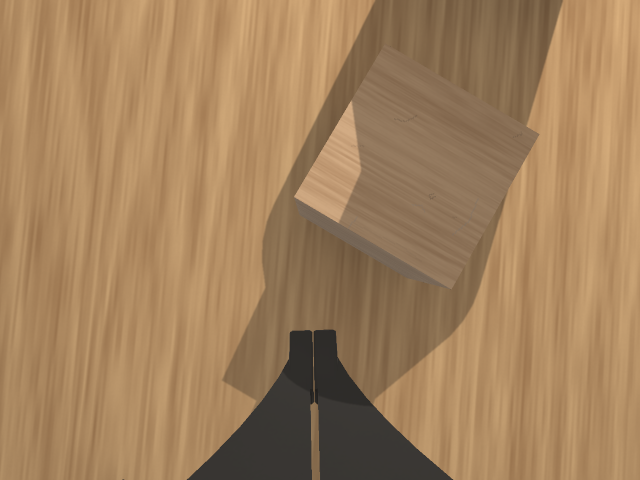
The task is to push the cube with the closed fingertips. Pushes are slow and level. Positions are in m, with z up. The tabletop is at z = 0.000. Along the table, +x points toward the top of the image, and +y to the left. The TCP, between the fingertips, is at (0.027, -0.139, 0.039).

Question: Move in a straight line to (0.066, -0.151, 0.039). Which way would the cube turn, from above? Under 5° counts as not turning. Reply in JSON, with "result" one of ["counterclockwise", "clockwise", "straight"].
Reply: {"result": "clockwise"}

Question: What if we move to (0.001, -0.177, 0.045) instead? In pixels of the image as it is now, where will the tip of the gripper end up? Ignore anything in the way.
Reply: (448, 436)

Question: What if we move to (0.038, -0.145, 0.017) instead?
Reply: (329, 292)

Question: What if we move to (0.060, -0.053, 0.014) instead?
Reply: (68, 227)

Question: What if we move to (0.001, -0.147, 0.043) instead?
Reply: (340, 433)

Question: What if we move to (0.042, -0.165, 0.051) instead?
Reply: (409, 287)

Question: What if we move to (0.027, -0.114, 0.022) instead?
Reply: (237, 327)

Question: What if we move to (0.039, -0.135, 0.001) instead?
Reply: (302, 283)
